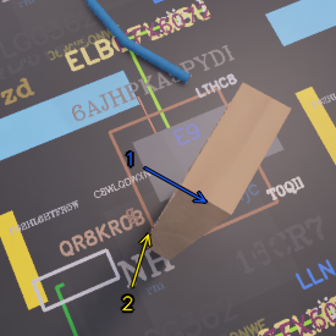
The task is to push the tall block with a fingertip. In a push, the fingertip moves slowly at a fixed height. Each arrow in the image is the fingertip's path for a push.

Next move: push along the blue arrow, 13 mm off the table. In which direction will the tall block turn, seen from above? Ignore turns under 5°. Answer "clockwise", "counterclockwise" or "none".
clockwise
